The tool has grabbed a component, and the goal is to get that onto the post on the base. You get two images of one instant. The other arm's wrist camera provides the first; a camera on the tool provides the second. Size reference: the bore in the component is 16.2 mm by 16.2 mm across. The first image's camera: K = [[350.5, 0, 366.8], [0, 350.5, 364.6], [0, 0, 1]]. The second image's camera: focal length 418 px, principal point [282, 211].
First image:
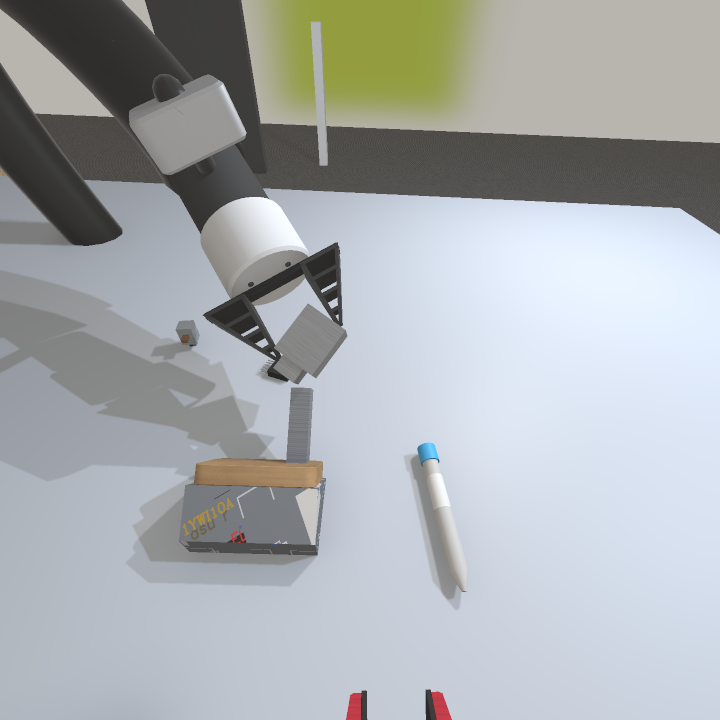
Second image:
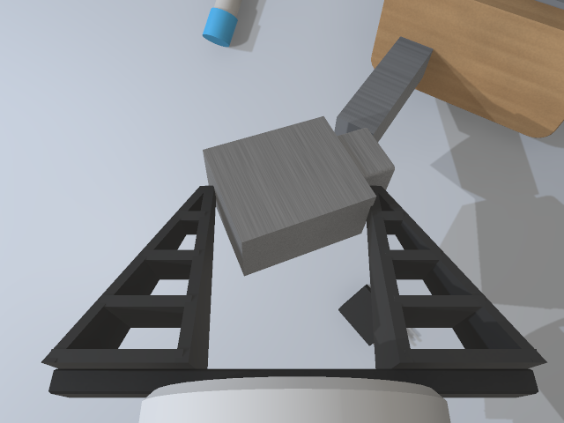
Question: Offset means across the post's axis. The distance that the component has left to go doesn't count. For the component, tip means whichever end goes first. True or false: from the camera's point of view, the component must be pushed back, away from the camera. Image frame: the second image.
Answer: True
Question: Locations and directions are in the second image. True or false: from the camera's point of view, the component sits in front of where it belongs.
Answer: True
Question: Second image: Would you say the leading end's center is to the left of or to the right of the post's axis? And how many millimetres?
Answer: 12.4 mm right
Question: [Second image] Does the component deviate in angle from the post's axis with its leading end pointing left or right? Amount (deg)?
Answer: 34 deg right
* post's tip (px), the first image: [302, 388]
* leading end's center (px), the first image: [285, 376]
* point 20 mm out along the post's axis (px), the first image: [303, 364]
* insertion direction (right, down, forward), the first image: [-0.03, 0.98, -0.17]
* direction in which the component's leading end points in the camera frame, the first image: [-0.59, 0.80, -0.10]
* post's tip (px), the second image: [351, 139]
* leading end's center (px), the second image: [374, 164]
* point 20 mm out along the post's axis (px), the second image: [326, 173]
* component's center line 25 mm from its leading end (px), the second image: [312, 184]
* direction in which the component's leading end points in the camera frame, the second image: [0.92, -0.31, 0.25]
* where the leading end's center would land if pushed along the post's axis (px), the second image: [384, 148]
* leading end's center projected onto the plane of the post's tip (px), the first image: [285, 387]
